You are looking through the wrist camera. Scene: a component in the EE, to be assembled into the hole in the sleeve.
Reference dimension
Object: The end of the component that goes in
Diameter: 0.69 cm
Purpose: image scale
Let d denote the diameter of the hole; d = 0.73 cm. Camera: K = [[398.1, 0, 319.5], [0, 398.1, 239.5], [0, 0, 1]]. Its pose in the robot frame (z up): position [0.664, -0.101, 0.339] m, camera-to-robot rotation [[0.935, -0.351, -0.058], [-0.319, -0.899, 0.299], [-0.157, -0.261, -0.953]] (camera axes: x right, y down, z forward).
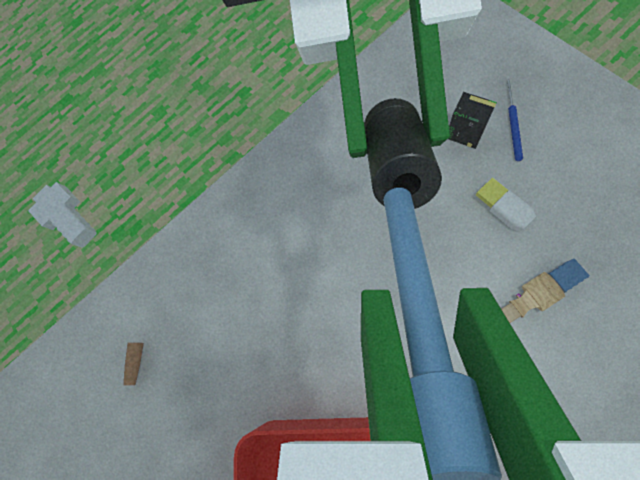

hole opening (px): (406, 184)
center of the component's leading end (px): (397, 198)
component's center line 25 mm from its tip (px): (412, 274)
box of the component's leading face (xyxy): [383, 187, 411, 209]
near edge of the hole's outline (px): (404, 173)
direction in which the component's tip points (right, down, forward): [0.01, -0.70, 0.71]
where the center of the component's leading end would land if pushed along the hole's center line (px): (395, 189)
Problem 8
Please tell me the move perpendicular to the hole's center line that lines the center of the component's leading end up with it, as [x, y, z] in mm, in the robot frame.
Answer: [3.0, -0.2, 0.9]
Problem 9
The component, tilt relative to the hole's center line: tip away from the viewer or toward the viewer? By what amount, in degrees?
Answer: 2° toward
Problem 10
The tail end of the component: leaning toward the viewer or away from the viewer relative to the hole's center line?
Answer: away
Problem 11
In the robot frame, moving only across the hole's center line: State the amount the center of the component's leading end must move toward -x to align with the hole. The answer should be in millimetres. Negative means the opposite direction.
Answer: -3.0
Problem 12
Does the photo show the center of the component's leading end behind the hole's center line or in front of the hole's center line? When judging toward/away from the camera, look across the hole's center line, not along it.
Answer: behind
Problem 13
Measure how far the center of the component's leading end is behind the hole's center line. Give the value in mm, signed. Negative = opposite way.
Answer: 0.6
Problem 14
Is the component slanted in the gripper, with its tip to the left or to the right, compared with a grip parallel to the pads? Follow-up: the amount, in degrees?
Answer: 0°
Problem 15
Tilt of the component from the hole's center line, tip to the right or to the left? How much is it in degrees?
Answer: 0°
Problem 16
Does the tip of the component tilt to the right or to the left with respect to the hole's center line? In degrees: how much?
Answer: 0°
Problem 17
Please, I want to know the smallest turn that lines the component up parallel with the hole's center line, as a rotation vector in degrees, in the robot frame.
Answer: [-2, 1, 0]
